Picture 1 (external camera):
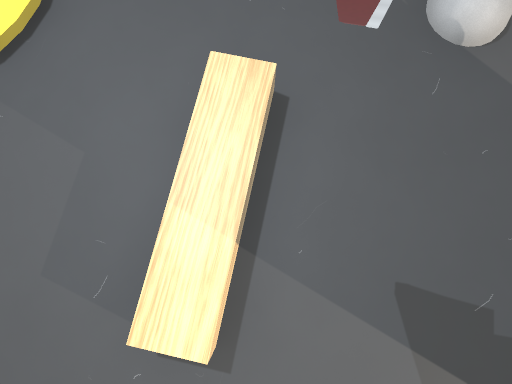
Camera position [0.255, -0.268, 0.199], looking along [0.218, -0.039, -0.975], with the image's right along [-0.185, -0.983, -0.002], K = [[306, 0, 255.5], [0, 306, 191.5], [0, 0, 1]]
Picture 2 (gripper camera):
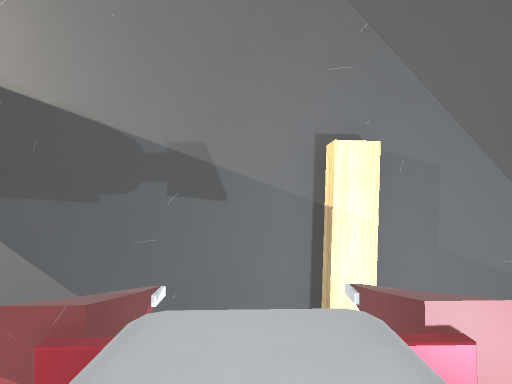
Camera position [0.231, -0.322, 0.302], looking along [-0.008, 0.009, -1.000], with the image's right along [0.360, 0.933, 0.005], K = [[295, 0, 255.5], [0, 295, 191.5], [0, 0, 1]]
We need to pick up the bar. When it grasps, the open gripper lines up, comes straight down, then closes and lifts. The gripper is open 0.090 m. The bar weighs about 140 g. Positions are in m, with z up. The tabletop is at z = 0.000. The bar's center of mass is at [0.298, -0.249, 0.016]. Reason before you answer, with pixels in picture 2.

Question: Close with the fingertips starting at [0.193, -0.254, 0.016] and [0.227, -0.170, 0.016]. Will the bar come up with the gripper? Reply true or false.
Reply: Open fingertips: [306, 133] and [398, 134]
Their height above the table: 0.016 m
Way in: clear.
Between the pads: nothing. They close 0.006 m to the side of it.
Answer: false
